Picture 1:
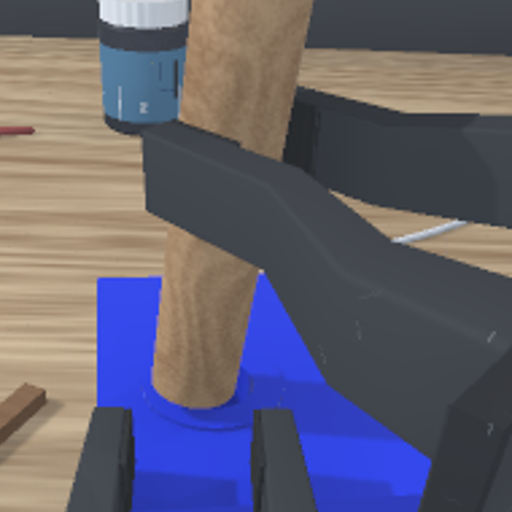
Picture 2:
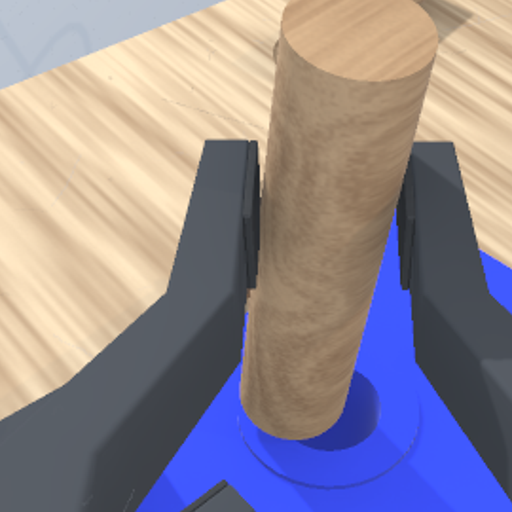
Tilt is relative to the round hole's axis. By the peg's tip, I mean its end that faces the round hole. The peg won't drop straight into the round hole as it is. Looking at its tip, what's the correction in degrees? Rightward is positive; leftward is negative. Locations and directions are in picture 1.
+6°
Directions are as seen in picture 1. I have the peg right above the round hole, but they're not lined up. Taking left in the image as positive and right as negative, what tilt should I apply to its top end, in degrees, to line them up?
6°
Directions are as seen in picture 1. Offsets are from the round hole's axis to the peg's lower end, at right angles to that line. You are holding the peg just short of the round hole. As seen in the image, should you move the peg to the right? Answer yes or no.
Yes
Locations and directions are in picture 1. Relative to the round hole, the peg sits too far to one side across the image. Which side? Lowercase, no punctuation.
left
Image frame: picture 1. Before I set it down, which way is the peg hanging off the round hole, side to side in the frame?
Left
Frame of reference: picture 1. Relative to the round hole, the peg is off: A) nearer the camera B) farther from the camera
A
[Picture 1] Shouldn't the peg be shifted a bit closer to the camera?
No
